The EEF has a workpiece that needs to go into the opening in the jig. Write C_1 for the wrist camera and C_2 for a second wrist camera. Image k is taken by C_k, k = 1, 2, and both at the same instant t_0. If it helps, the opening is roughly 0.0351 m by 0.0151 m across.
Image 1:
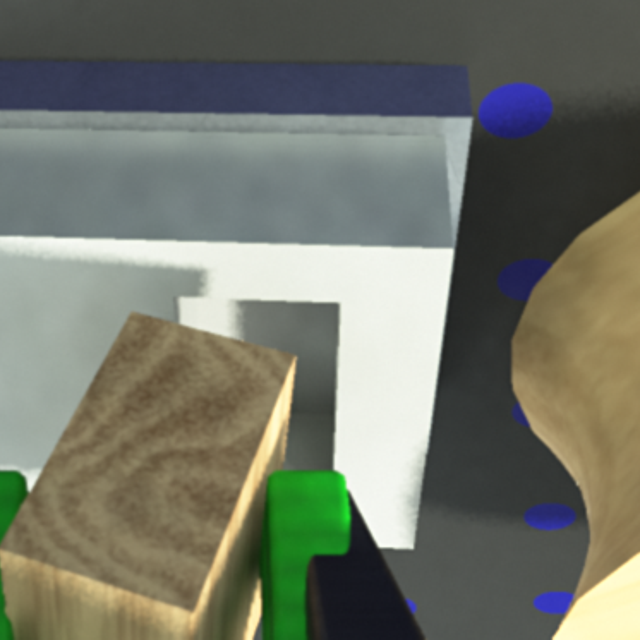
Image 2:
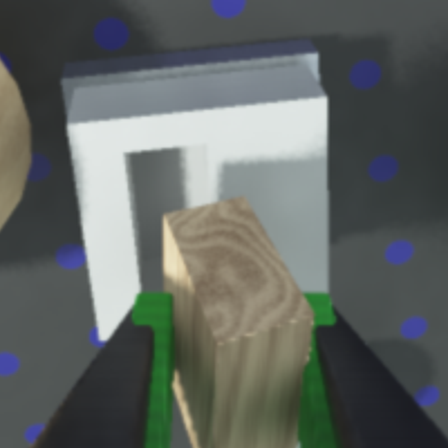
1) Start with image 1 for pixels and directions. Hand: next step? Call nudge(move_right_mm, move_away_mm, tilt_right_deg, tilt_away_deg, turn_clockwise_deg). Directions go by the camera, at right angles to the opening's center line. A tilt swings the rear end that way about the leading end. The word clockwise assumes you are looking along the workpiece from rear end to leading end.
nudge(4.8, 4.2, 14, 5, -4)

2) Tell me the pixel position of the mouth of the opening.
[260, 415]

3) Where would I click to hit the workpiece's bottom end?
[206, 462]

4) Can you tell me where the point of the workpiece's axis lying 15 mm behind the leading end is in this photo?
[148, 596]

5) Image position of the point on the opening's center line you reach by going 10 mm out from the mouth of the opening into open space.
[254, 501]

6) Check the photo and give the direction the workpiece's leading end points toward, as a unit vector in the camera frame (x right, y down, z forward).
[0.33, -0.60, 0.72]

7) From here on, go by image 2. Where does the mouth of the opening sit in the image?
[173, 228]

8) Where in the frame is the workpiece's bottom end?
[202, 279]

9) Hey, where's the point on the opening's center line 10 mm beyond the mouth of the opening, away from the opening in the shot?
[176, 265]

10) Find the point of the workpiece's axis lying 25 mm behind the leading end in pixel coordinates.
[258, 408]

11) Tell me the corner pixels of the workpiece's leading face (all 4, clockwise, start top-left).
[163, 213], [244, 194], [235, 335], [163, 356]

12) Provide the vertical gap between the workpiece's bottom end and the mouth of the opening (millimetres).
9.0 mm

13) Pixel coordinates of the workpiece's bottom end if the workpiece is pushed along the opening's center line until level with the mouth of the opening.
[197, 245]

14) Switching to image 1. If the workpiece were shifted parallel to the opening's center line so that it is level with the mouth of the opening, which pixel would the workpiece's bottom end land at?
[214, 384]

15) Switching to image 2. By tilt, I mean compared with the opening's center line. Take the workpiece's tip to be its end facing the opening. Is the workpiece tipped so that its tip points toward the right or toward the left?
Its tip points toward the left.

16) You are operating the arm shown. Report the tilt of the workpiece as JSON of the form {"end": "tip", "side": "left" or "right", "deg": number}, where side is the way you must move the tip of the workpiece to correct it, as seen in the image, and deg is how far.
{"end": "tip", "side": "right", "deg": 13.4}
